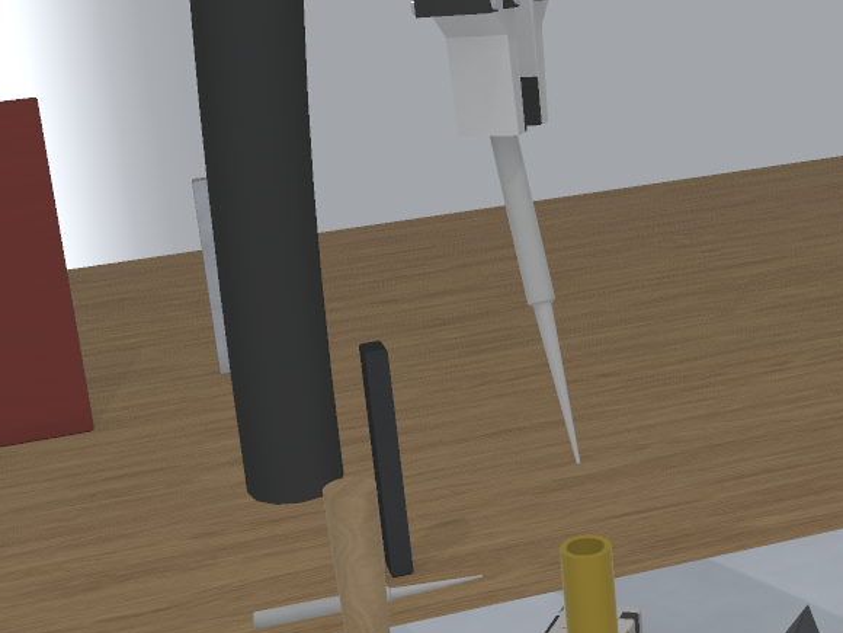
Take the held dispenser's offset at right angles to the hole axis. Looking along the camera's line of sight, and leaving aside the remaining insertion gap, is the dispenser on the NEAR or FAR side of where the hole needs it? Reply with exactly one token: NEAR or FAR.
FAR
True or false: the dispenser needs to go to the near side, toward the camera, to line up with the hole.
True
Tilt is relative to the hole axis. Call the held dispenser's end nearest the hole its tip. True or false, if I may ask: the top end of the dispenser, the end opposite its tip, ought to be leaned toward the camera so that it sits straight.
True
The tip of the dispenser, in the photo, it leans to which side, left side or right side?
right
